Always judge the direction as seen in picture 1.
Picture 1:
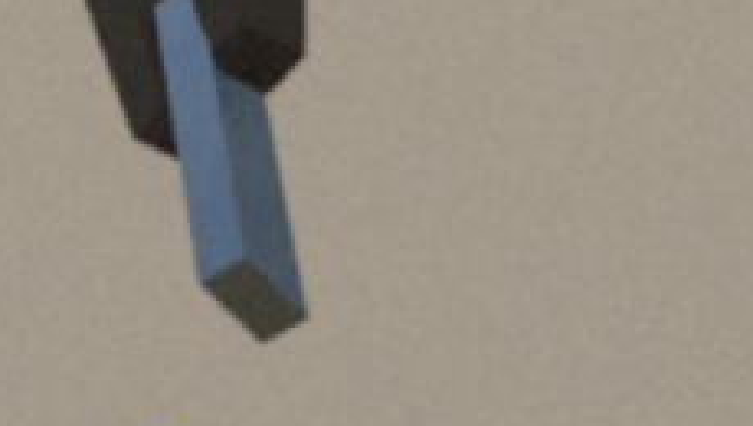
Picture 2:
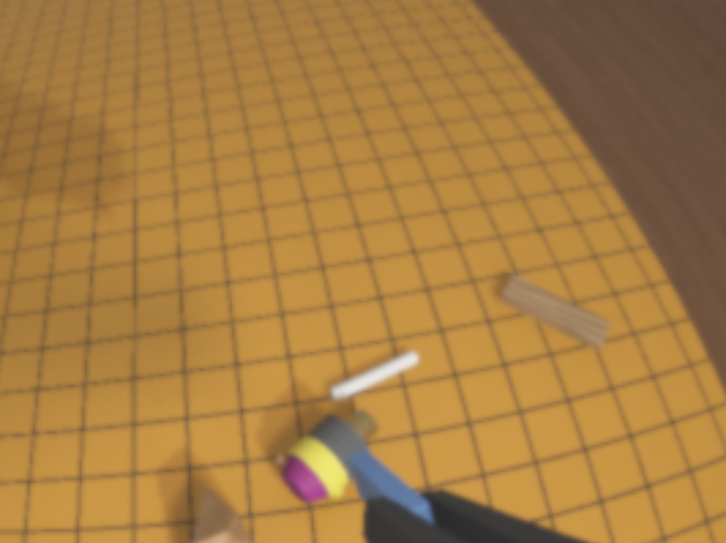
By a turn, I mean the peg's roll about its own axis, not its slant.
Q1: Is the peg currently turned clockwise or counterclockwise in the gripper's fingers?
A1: Clockwise
